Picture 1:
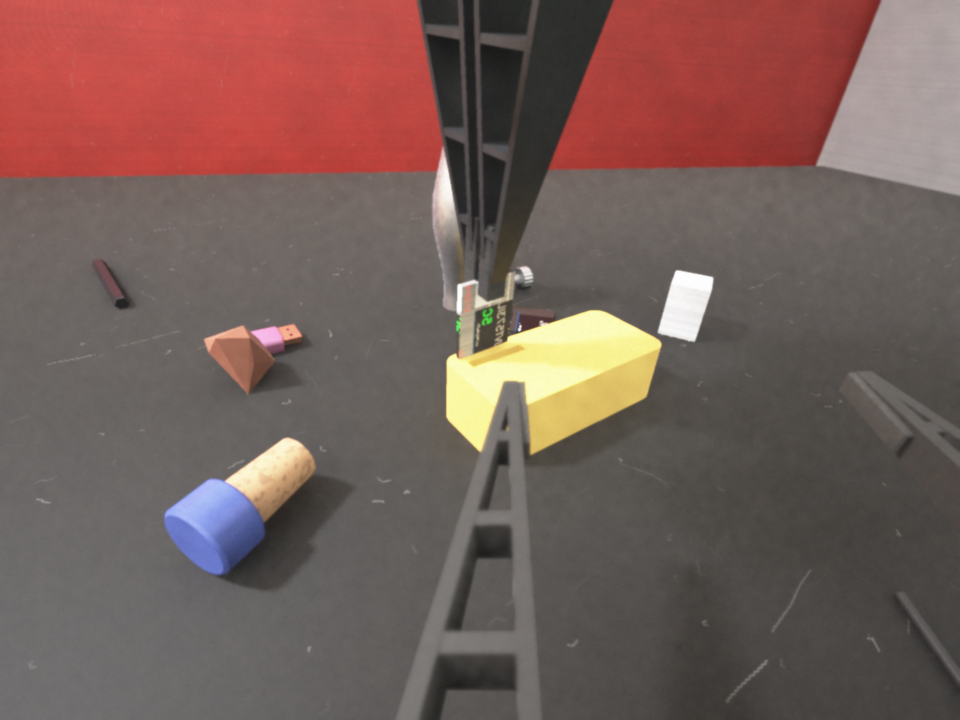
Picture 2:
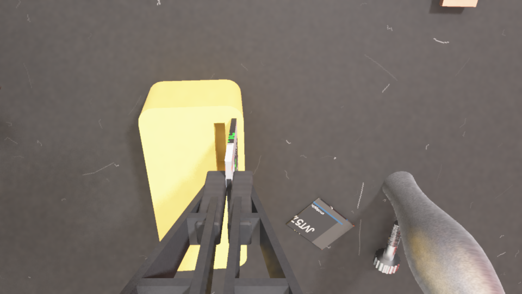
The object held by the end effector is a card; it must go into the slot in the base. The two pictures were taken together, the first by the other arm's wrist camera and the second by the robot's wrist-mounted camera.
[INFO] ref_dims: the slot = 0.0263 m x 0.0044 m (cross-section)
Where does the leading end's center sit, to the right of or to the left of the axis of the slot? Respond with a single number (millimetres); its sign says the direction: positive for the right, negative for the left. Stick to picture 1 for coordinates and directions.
-6
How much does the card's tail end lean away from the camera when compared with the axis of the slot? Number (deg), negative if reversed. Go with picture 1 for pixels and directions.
-5
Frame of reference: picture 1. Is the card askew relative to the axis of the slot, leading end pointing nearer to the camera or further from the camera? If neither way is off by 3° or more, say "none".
further
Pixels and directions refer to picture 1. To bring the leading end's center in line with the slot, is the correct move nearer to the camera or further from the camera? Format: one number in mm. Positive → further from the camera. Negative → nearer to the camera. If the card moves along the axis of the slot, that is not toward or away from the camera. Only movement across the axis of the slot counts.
-3
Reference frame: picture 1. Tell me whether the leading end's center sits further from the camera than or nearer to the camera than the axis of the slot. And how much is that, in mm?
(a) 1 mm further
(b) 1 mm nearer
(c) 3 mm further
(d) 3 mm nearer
c
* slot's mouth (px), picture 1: (497, 355)
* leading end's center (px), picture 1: (482, 349)
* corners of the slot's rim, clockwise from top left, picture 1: (466, 362), (519, 344), (526, 349), (473, 367)
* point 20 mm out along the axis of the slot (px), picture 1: (500, 310)
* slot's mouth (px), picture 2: (220, 151)
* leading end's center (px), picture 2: (235, 145)
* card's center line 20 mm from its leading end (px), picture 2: (231, 172)
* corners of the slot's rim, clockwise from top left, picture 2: (213, 123), (224, 122), (227, 177), (217, 178)
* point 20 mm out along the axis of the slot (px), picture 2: (220, 181)
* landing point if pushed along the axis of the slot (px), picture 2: (235, 144)
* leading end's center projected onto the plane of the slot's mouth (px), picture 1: (482, 351)
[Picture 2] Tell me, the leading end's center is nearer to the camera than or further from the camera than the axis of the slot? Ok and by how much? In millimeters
3 mm nearer
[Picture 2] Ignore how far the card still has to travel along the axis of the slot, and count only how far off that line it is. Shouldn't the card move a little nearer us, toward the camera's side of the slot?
No
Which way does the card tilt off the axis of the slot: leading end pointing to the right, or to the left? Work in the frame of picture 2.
right
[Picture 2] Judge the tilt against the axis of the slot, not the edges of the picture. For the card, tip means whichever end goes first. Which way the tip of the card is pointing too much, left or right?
It points too much to the right.
